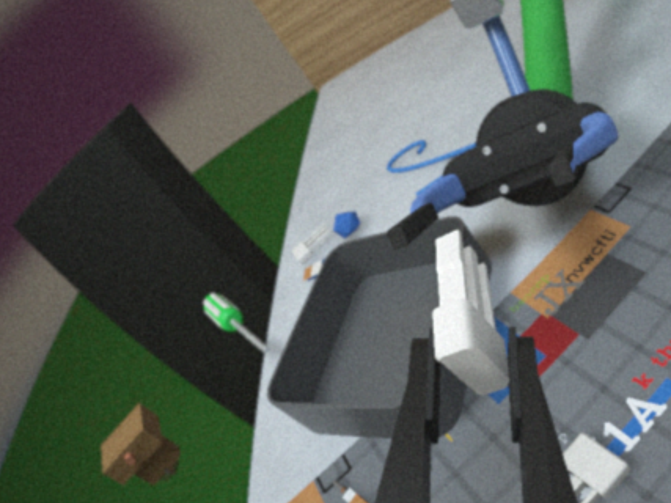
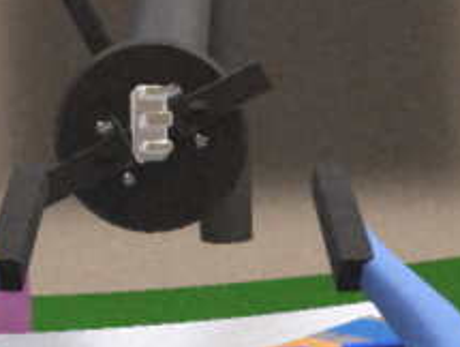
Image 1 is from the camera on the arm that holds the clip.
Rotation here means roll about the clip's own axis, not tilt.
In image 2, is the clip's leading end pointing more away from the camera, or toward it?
toward
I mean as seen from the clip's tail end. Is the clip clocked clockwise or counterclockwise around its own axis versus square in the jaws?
counterclockwise
